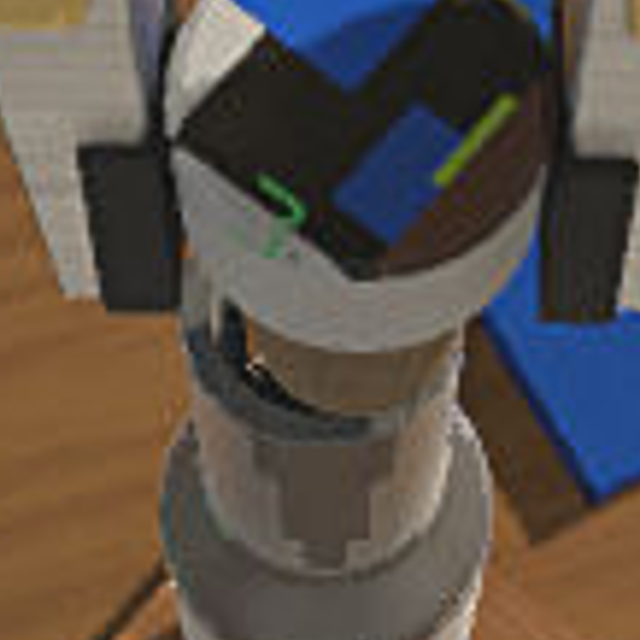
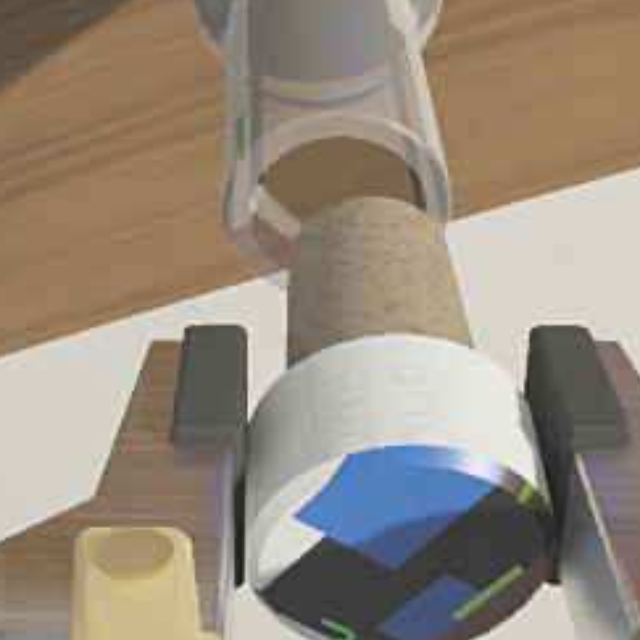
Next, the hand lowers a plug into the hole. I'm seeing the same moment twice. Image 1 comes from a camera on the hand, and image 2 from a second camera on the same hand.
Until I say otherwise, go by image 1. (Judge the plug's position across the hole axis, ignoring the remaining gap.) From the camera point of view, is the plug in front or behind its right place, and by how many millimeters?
In front, 2.6 mm

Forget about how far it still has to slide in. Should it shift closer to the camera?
No

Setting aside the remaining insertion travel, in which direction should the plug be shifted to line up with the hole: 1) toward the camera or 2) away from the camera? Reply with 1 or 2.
2

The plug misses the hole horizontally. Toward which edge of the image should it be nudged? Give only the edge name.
left

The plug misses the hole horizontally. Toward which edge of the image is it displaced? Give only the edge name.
right
